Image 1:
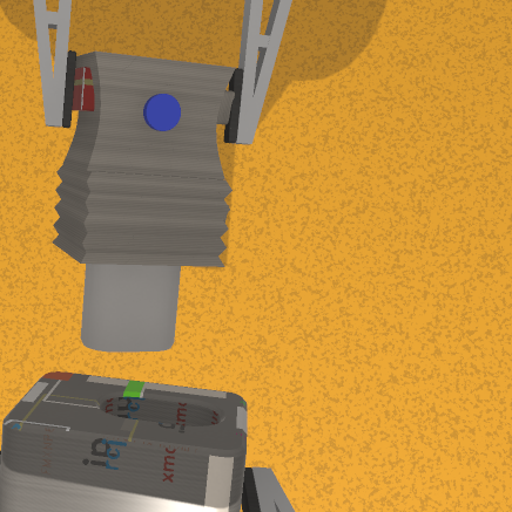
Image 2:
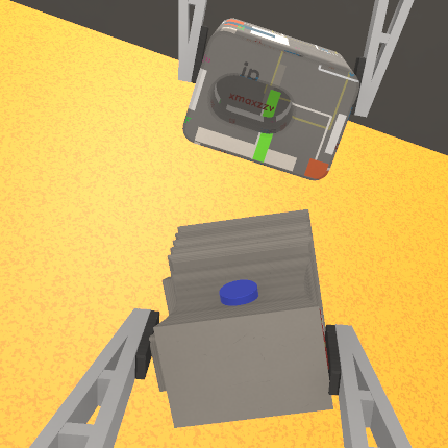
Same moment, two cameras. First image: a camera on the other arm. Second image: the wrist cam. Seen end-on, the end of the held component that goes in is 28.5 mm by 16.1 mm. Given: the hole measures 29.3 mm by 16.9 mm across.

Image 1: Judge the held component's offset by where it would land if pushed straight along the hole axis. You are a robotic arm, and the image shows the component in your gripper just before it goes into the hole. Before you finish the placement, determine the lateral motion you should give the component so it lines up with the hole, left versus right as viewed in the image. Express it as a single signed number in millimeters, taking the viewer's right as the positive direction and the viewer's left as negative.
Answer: +10.1 mm
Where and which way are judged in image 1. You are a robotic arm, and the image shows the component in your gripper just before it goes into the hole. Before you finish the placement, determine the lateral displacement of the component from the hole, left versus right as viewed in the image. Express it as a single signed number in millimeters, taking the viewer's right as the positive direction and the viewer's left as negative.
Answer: -10.1 mm
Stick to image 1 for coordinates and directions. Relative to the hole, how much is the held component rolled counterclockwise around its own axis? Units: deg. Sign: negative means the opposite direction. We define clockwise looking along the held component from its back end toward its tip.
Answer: 27
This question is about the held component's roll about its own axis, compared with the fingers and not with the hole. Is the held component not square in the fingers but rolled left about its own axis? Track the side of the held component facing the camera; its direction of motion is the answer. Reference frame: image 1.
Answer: no
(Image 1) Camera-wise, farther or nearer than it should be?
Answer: Farther
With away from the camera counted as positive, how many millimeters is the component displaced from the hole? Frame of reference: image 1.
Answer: 46.6 mm
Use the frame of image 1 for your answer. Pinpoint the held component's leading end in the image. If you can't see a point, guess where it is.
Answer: [127, 344]
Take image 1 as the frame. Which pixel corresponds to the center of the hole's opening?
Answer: [160, 408]
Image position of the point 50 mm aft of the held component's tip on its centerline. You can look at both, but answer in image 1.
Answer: [141, 177]
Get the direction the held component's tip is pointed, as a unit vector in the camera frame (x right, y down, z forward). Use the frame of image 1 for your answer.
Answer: [-0.08, 0.99, 0.14]
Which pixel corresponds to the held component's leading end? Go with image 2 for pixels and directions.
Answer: [253, 236]
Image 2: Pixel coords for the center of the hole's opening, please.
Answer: [251, 105]
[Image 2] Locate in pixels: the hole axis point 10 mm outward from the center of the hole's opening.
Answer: [250, 111]
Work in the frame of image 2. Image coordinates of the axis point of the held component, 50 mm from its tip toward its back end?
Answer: [248, 304]
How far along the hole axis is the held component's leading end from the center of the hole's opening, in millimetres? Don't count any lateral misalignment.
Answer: 2.0 mm
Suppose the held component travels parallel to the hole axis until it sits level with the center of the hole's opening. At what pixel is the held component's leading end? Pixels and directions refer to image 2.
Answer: [253, 234]
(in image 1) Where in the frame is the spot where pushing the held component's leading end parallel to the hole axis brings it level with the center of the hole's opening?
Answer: [126, 351]
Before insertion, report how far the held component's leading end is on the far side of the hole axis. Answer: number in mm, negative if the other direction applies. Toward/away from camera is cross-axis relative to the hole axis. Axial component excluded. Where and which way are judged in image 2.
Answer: 47.4
